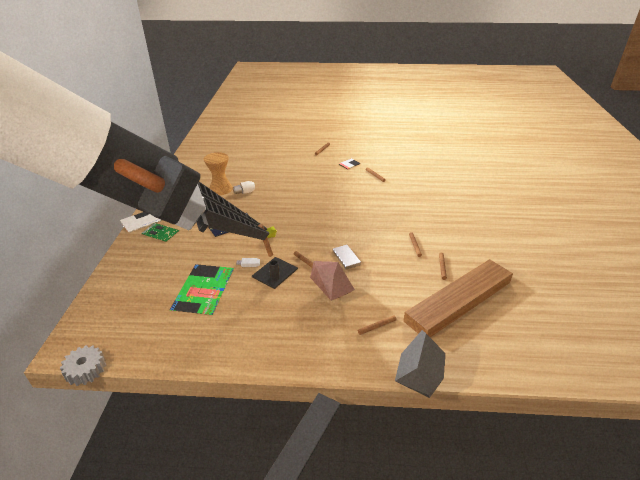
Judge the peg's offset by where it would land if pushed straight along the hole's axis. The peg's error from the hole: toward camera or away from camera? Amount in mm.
Away from camera, 4 mm.
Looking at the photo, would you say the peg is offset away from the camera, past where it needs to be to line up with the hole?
Yes
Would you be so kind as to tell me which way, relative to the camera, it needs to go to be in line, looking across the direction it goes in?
Toward the camera
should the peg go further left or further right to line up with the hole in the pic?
further right
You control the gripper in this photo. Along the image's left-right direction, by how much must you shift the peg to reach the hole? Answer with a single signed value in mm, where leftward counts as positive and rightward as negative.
-3 mm
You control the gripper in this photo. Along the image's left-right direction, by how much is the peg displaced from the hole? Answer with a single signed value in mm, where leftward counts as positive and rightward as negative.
+3 mm
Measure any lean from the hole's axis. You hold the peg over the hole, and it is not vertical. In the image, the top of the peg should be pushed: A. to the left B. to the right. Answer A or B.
B
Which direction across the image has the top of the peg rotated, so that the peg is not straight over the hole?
Left
